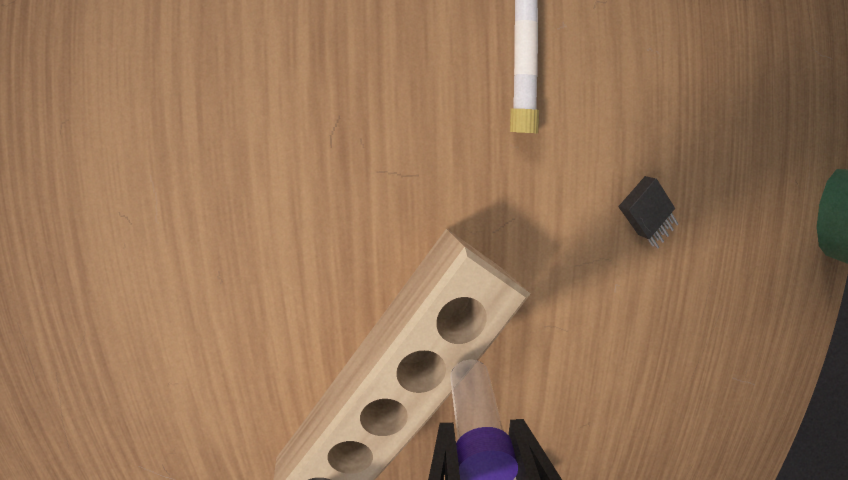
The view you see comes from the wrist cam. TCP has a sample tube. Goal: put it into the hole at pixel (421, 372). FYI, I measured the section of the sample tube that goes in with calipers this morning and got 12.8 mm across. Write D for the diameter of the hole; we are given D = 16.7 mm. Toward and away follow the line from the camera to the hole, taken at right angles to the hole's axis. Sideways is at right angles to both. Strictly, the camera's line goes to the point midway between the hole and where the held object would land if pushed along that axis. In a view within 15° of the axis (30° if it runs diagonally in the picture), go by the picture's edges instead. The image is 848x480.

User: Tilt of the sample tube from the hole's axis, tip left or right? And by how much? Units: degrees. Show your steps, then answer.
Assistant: Tip at (469, 374)
30 mm back along its center line: (480, 432)
If it were straight, that would be at (497, 428)
The difference has a component of 17.6 px left
At about 3.62 px/mm, that's 17.6 / 3.62 = 4.9 mm
Its rear end leans asin(4.9 / 30) = 9° that way, so its tip points right
So: Right, 9°
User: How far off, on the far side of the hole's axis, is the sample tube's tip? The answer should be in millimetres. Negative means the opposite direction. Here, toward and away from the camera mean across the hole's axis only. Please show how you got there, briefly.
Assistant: Tip at (469, 374), hole at (421, 372)
Gap along the axis ≈ 2.8 mm
Pushed straight in, it lands at (467, 370)
Its miss has a component of 15.8 px away from the camera
Scale that way ≈ 2.46 px/mm
Offset = 15.8 / 2.46 = 6.4 mm
So: 6.4
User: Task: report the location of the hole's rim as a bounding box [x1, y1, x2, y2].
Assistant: [396, 350, 446, 392]
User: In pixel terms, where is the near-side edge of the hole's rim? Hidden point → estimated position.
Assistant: (412, 352)
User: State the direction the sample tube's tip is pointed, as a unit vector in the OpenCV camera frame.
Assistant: [-0.01, -0.27, 0.96]
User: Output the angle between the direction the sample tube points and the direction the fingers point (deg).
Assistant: 0°
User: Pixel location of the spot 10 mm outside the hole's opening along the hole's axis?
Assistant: (426, 388)
